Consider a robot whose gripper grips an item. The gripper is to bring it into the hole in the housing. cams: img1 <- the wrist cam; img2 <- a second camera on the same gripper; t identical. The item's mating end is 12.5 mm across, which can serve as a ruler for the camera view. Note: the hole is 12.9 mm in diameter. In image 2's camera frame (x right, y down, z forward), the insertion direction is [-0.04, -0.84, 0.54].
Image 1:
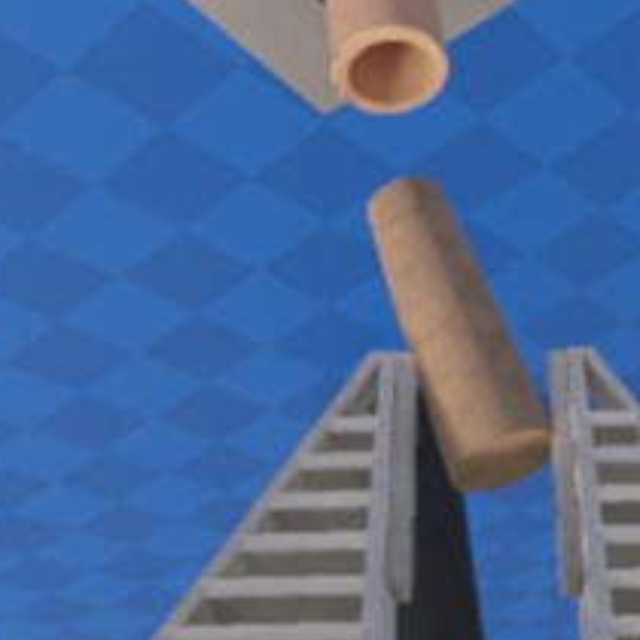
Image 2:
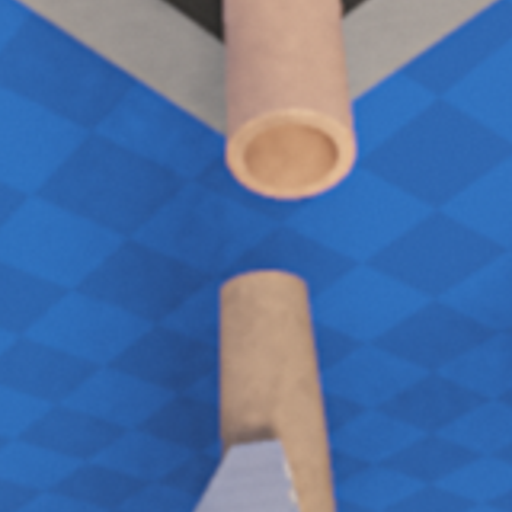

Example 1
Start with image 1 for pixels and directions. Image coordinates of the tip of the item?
[406, 203]
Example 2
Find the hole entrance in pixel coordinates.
[391, 72]
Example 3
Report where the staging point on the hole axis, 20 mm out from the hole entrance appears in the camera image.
[404, 173]
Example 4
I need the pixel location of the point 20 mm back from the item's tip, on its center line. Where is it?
[450, 318]
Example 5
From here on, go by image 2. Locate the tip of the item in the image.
[263, 291]
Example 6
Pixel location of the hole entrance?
[291, 157]
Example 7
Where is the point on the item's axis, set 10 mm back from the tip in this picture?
[268, 365]
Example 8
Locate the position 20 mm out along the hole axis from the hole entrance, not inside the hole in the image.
[298, 277]
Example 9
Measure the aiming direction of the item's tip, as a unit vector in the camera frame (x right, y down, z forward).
[-0.07, -0.92, 0.38]
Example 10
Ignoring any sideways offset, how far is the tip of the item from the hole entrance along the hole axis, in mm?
21.5 mm
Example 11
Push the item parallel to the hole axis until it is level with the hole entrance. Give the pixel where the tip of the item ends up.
[258, 161]
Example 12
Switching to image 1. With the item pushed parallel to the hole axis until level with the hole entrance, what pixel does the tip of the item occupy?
[391, 95]
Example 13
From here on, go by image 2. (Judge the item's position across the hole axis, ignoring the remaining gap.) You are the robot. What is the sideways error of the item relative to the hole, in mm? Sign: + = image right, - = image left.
-4.5 mm
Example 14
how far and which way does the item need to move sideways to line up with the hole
4.5 mm right
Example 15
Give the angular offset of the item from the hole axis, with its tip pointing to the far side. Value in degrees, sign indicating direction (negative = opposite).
-10
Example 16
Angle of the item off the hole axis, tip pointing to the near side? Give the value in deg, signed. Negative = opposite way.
10
